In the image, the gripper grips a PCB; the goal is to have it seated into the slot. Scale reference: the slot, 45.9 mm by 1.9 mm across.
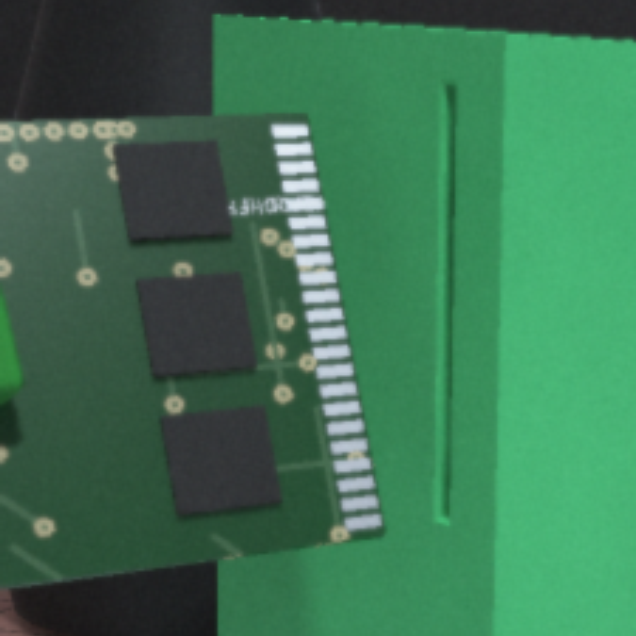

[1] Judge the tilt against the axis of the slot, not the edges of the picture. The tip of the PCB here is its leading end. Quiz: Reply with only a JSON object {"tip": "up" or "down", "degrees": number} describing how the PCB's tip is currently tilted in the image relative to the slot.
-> {"tip": "up", "degrees": 1.6}

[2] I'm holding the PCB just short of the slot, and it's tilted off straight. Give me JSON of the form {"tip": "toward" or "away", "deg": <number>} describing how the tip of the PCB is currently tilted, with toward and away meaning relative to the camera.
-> {"tip": "toward", "deg": 15.3}

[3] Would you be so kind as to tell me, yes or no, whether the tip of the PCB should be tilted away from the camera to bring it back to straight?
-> Yes

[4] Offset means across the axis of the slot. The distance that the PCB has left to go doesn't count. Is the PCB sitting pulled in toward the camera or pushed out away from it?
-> Pushed out away from the camera, 4.6 mm.

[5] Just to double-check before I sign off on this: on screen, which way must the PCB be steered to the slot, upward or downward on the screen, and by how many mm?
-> Upward, 1.1 mm
